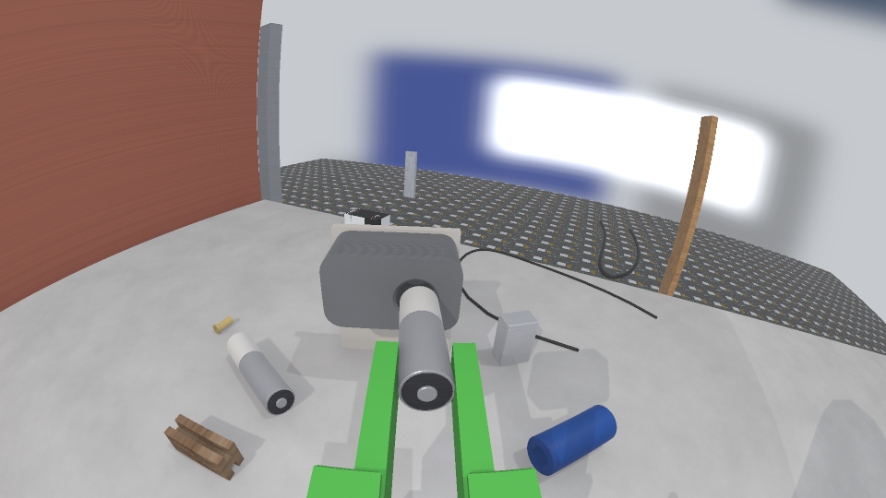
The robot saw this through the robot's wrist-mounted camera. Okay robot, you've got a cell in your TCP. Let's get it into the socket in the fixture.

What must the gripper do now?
Swing the cell's back end 2.2 degrees to the left and 4.4 degrees further from the camera, pivoting on its tip. Move the cell 2 mm to the left and 1 mm nearer to the camera. Then push it straight in.
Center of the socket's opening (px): (416, 299)
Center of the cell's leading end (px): (419, 303)
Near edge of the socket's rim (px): (416, 281)
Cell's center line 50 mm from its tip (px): (423, 359)
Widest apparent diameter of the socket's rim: 41 px
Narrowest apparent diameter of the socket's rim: 35 px
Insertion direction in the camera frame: [-0.06, -0.41, 0.91]
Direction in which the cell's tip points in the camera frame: [-0.10, -0.34, 0.93]
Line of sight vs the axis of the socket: 31.8 degrees
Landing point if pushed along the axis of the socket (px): (419, 301)
